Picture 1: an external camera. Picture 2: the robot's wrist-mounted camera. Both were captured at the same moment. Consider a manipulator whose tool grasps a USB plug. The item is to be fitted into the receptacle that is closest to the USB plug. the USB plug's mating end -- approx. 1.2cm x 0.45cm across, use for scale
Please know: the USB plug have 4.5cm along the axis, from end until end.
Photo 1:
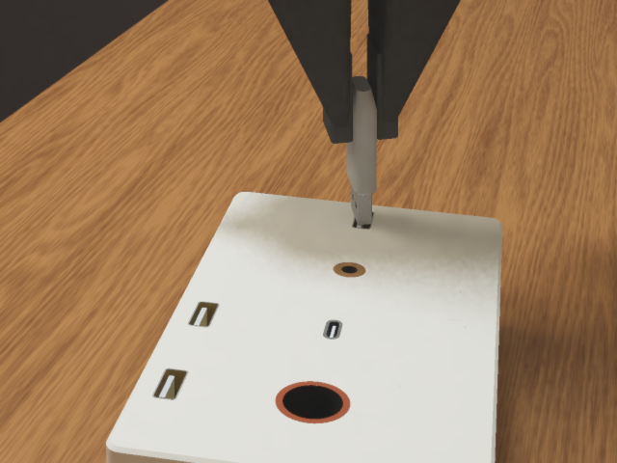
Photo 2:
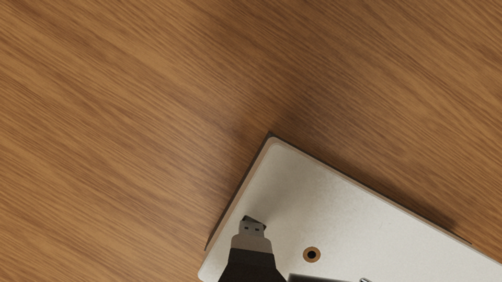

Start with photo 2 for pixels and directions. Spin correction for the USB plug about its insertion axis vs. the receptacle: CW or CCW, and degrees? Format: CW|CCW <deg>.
CW 18
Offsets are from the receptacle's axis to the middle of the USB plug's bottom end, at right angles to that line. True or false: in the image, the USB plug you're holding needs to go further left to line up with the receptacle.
False
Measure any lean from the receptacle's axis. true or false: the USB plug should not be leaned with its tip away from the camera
false
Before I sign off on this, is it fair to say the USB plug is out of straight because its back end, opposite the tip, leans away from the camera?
Yes
